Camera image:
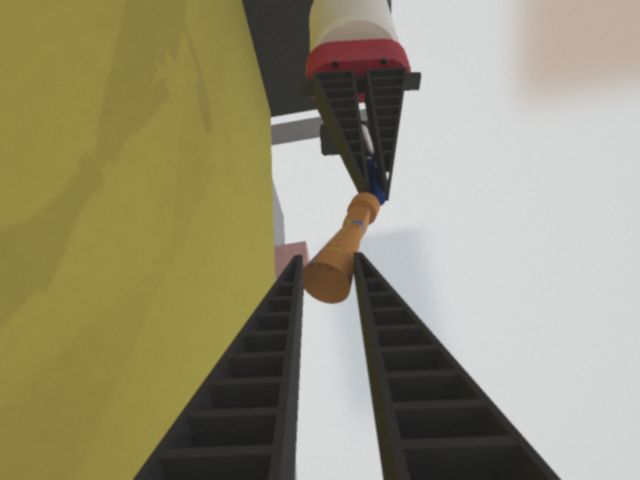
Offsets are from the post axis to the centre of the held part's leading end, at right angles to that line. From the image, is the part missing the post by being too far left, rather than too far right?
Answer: Yes

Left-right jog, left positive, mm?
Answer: -7.1 mm

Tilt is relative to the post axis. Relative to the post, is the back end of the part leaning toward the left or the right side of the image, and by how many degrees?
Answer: Toward the left side, 20 degrees

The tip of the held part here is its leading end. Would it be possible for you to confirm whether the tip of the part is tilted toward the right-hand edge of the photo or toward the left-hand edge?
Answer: It is tilted toward the right-hand edge.
